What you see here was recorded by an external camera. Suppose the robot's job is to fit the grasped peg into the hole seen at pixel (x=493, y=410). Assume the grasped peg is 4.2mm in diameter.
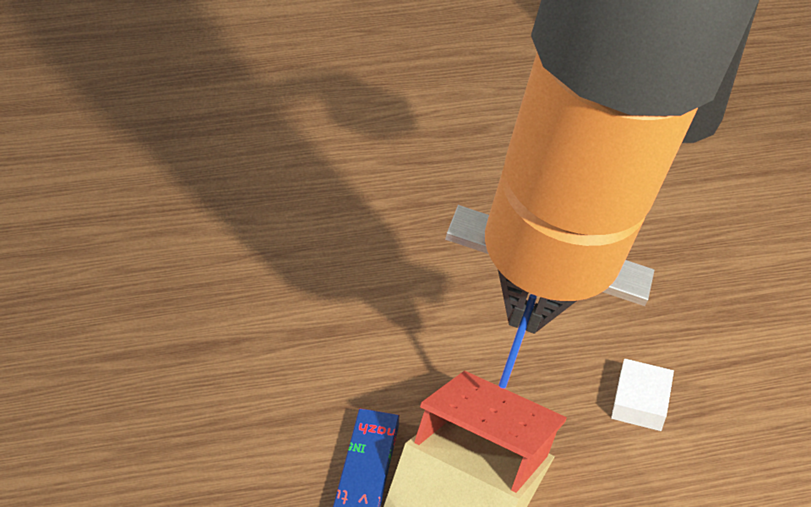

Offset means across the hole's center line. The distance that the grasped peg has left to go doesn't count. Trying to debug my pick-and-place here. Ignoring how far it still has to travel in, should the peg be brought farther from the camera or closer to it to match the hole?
Closer
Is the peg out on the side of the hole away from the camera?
Yes
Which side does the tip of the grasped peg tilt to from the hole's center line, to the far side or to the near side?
far side
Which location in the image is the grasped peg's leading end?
(502, 386)
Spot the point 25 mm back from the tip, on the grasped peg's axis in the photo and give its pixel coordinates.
(514, 349)
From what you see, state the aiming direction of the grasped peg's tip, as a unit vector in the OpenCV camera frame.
[-0.23, 0.85, 0.48]
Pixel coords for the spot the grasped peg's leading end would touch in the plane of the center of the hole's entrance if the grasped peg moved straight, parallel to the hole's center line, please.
(495, 405)
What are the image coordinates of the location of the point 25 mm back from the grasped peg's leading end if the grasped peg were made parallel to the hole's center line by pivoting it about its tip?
(516, 345)
